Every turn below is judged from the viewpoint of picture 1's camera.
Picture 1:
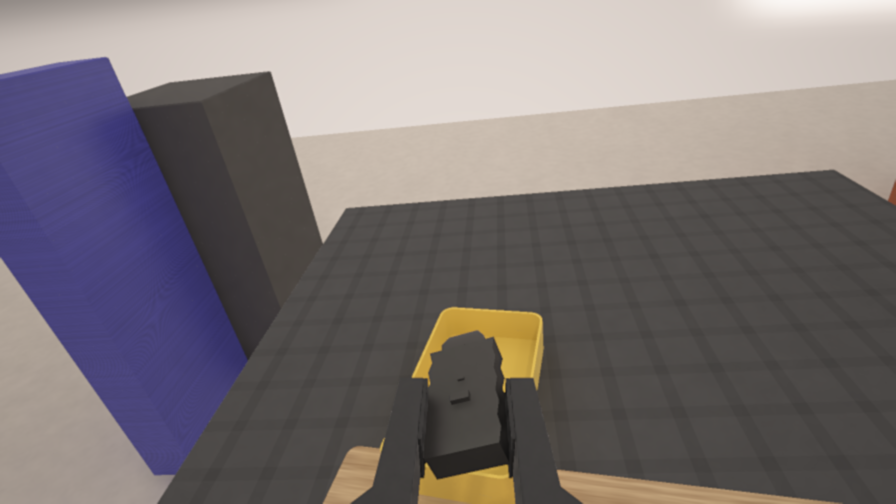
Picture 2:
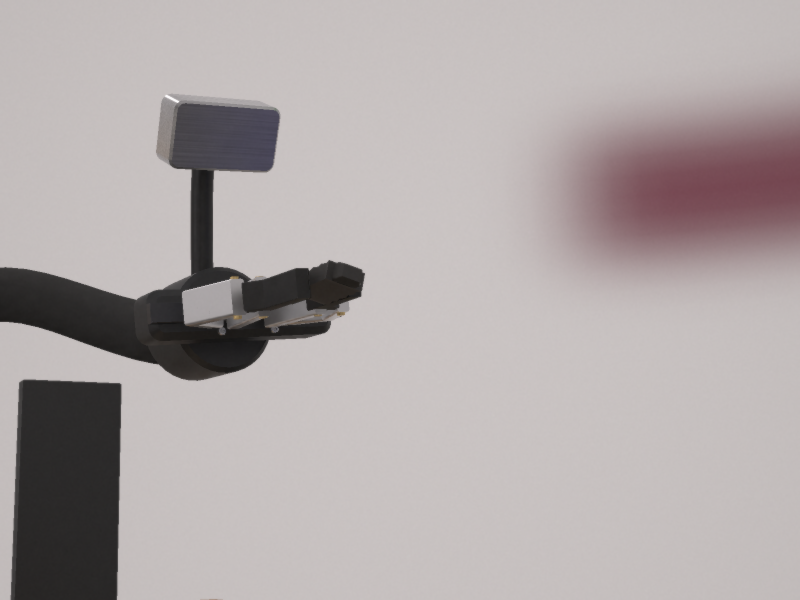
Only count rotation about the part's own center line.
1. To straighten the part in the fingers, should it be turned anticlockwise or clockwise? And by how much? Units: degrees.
clockwise, 19 deg

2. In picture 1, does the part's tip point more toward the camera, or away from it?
away
